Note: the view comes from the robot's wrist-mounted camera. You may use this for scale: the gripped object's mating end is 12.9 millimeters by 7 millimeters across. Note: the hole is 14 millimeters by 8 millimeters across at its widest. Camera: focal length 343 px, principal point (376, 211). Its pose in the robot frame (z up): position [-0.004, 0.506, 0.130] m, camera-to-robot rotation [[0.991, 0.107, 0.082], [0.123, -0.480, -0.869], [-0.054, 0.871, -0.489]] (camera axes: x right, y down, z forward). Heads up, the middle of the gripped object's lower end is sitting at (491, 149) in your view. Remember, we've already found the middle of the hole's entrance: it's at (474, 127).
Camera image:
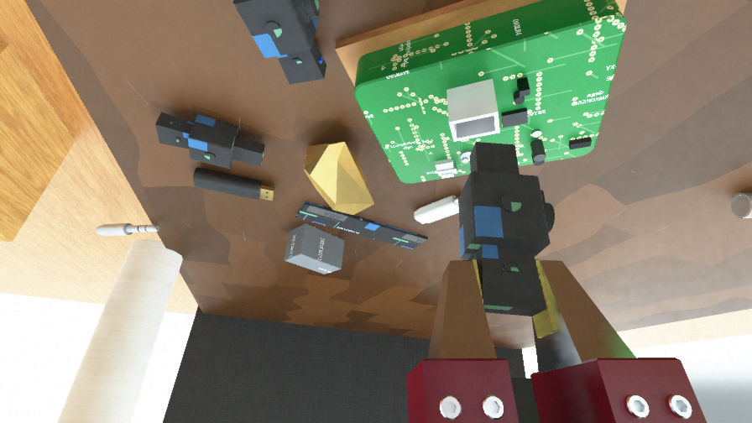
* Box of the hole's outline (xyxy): [453, 115, 495, 138]
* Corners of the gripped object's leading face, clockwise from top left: (476, 141), (513, 144), (506, 157), (470, 154)
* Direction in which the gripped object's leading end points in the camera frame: [0.08, -0.87, 0.48]
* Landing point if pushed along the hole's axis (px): (487, 119)
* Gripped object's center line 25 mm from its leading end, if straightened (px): (500, 215)

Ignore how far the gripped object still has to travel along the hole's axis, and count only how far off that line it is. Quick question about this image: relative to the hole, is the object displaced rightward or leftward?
It's displaced rightward.

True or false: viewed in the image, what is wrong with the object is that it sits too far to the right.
True

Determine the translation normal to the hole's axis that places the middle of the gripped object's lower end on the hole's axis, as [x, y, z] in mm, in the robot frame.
[-2.7, -4.9, 0.0]

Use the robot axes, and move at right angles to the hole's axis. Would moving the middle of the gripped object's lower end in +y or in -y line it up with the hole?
-y

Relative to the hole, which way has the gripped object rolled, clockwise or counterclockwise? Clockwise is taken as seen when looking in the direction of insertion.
Clockwise

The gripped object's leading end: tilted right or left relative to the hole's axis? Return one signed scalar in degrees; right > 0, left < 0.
2

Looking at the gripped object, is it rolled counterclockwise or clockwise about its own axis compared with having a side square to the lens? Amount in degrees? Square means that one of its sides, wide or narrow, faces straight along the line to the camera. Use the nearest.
21° clockwise

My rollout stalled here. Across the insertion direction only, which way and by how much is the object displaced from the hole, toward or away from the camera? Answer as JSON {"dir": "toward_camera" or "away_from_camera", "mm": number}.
{"dir": "toward_camera", "mm": 3}

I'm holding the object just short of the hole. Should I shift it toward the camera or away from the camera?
I should shift it away from the camera.
